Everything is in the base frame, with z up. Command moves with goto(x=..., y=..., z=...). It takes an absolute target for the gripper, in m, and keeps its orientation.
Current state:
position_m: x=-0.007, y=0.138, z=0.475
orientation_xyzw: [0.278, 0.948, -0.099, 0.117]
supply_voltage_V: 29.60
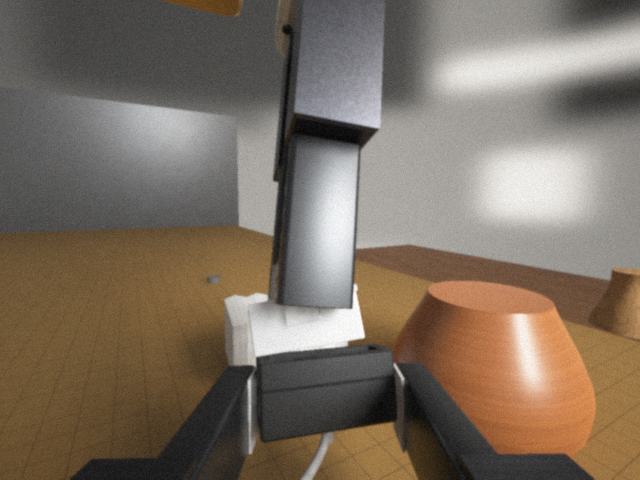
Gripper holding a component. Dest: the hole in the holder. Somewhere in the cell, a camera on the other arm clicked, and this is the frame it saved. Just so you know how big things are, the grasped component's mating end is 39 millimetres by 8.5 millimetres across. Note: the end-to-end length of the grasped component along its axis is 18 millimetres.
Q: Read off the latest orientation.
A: [0.278, 0.948, -0.099, 0.117]
